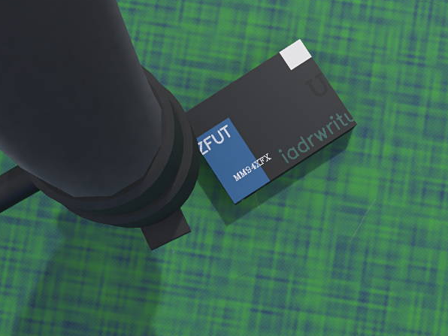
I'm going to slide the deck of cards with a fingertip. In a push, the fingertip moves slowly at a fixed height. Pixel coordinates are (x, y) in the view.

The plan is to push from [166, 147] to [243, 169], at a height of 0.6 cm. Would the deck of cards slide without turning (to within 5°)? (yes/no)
no
